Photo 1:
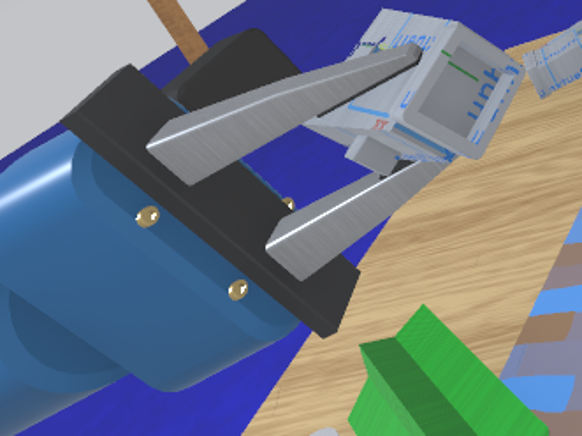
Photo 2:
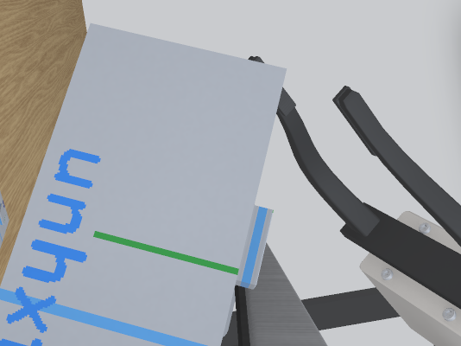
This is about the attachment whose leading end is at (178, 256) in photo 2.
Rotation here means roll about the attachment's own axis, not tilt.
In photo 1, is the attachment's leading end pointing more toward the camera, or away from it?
Toward
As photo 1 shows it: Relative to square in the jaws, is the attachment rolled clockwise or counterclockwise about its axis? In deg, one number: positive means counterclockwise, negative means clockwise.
14
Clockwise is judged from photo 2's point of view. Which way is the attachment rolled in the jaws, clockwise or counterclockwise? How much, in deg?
14° clockwise
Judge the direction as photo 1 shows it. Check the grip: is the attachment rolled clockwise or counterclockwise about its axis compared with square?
Counterclockwise
